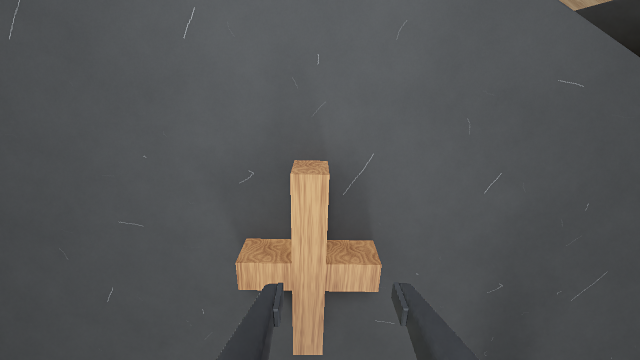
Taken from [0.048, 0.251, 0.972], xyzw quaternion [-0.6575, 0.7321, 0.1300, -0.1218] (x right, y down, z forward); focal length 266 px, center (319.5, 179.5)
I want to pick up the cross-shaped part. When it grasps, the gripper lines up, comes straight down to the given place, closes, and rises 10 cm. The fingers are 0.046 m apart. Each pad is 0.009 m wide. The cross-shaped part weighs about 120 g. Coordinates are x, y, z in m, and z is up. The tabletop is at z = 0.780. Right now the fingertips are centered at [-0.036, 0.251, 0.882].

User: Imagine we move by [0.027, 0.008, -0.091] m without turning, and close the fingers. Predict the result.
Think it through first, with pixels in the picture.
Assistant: Open fingertips: [281, 166] and [346, 166]
Their height above the table: 0.012 m
Way in: clear.
The fingers overlap it by 0.020 m from their tips.
Width at the pads: 0.024 m
Once gripped, the pads press on it head-on.
Weight: about 120 g
Center of mass: [309, 264], 0.080 m horizontally from the middle of where it's gripped
The pads can hold that.
Answer: It's held firmly, and lifts cleanly.

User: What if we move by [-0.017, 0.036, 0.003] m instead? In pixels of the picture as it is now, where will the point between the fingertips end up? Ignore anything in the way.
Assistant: [259, 331]
